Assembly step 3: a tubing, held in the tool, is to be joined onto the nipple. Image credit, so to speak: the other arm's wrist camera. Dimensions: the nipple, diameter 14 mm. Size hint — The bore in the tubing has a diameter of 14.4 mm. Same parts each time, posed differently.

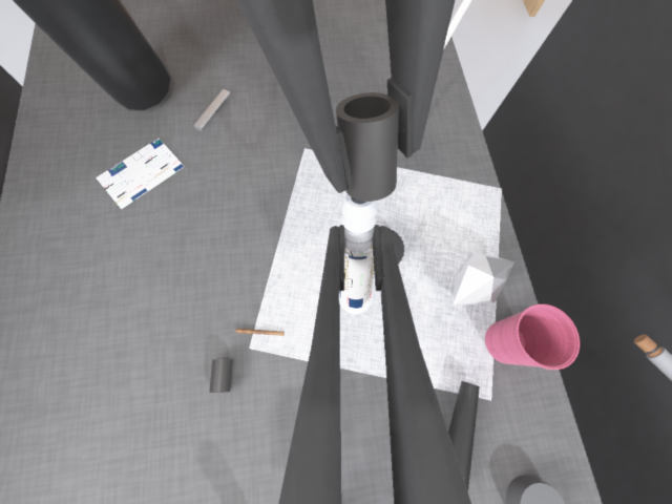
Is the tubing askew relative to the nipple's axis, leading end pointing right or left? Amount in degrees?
5° right
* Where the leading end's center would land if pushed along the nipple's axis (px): (369, 197)
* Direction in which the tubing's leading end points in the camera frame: [0.11, 0.66, 0.75]

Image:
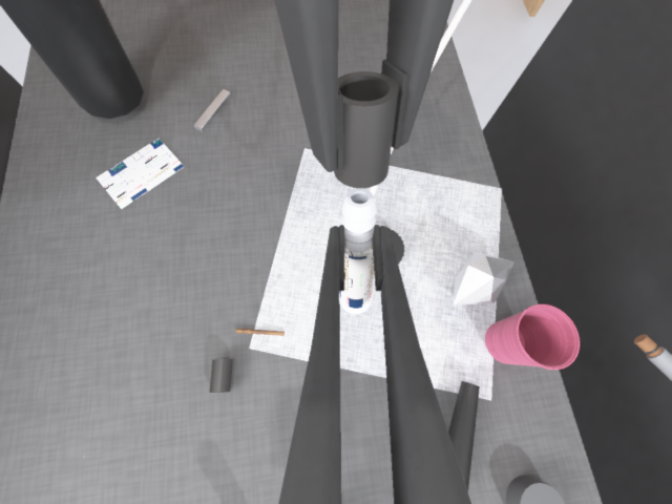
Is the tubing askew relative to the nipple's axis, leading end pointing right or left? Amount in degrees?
0°
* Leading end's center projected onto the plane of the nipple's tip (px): (359, 197)
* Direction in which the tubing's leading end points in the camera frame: [0.03, 0.60, 0.80]
